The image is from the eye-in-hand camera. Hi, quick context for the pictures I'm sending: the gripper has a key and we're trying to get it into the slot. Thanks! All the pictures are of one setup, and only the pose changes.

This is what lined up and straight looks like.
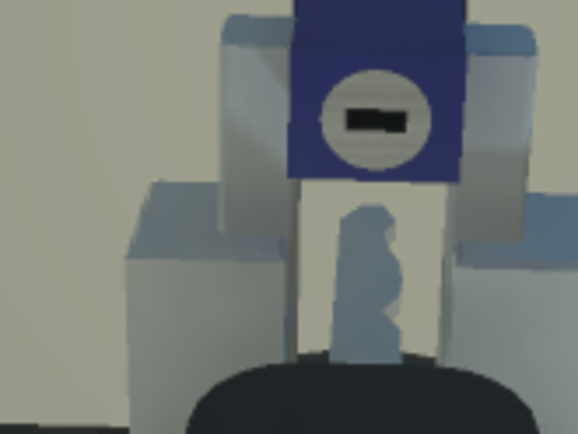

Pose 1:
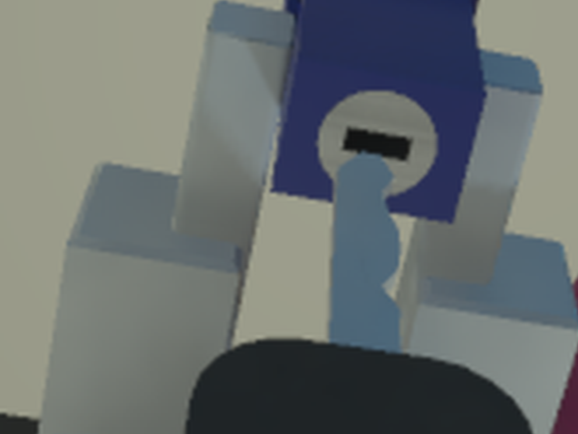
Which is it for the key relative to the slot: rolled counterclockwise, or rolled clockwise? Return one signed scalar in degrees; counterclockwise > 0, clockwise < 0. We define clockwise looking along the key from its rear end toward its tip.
0
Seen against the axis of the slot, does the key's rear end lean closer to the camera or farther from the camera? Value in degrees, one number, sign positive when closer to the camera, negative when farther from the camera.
-8
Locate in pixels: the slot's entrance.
[377, 144]

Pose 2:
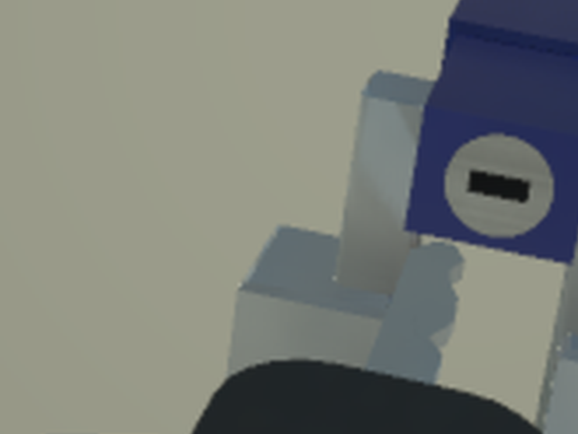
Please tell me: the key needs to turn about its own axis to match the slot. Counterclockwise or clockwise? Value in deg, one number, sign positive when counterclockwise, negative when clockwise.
0
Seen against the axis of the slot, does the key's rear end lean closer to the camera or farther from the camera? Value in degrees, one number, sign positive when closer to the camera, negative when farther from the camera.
0
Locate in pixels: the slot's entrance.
[498, 186]

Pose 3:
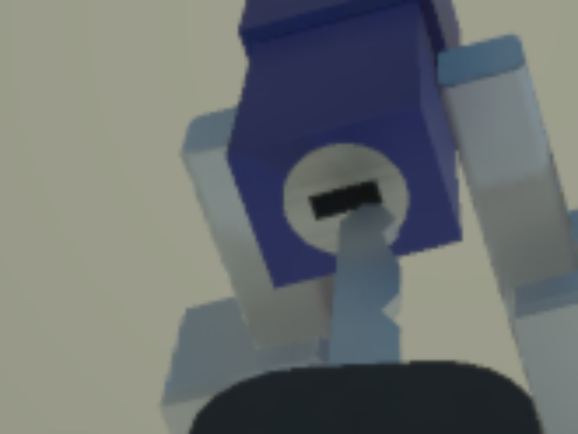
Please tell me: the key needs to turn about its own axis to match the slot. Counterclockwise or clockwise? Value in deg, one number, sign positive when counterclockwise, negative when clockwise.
13
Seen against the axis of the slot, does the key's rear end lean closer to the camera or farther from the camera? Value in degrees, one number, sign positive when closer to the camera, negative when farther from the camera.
0
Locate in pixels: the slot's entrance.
[345, 199]

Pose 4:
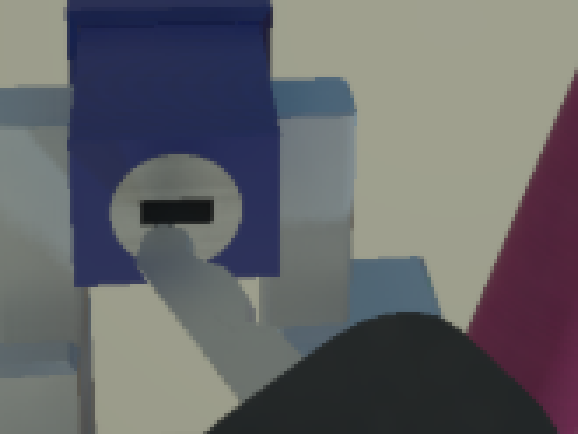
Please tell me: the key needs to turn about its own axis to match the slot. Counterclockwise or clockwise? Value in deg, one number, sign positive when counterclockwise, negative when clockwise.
-25
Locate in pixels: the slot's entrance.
[176, 211]

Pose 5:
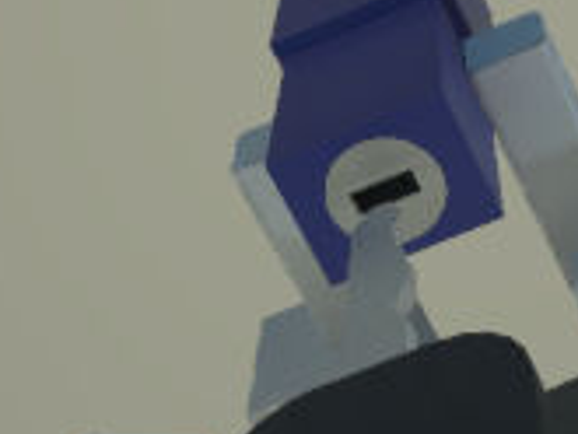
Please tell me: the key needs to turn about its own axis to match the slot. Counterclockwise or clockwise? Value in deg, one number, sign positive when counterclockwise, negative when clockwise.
0
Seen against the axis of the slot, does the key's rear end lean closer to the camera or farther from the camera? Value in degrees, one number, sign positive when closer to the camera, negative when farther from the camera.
0
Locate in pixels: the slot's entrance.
[385, 192]
